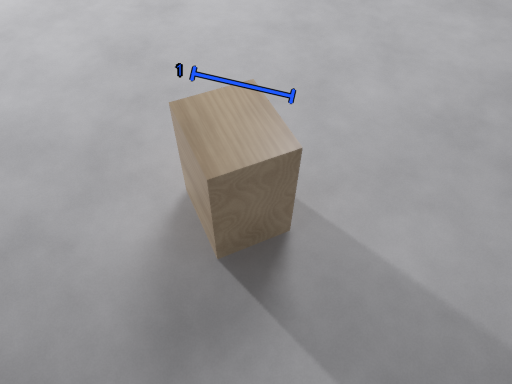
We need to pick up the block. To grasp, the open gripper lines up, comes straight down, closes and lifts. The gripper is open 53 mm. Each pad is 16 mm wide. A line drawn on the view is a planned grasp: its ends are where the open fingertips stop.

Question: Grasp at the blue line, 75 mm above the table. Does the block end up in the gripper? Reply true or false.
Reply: false
